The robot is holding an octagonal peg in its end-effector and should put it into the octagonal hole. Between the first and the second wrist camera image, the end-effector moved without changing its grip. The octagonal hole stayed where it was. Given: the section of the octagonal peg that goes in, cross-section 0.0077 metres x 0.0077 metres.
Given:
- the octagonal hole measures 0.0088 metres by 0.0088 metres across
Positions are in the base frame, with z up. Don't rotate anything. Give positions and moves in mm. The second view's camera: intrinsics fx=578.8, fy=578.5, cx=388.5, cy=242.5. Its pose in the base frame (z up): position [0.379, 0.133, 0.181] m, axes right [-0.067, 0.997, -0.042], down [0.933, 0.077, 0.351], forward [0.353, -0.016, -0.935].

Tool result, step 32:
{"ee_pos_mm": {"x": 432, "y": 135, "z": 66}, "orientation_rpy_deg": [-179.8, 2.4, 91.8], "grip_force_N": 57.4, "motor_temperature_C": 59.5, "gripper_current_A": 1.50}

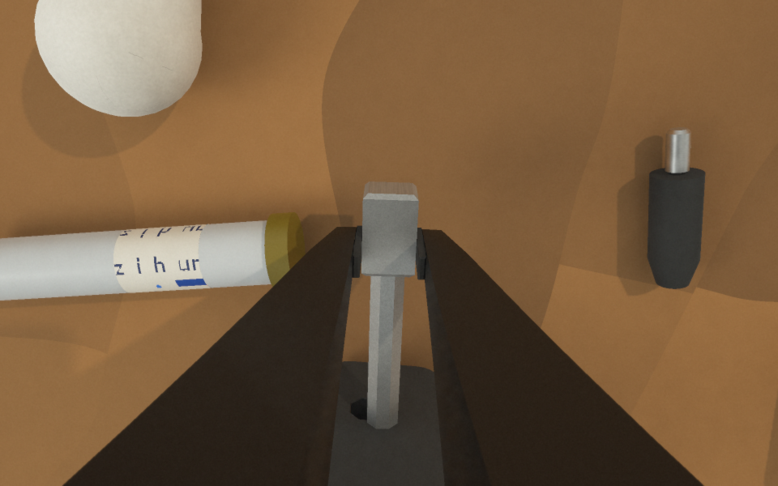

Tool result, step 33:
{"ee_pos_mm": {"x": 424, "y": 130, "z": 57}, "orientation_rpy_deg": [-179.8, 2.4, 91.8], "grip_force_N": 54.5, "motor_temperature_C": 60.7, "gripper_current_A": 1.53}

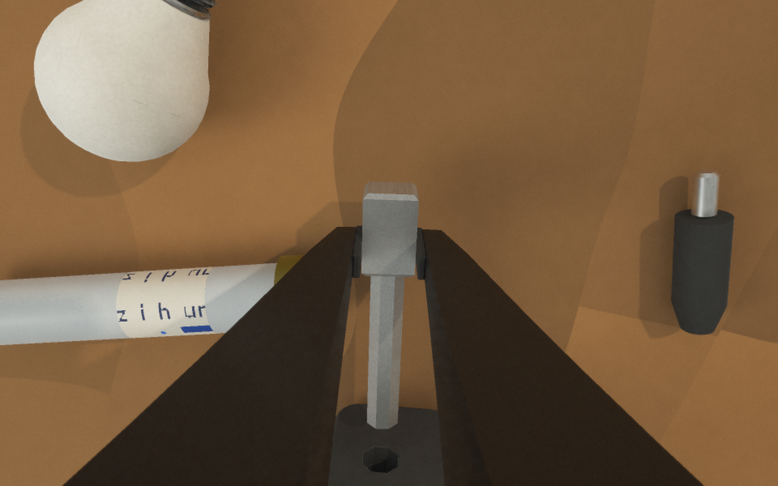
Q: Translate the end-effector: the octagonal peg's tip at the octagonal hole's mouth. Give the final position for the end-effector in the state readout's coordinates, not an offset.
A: {"x": 432, "y": 130, "z": 62}
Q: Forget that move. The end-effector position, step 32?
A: {"x": 432, "y": 135, "z": 66}
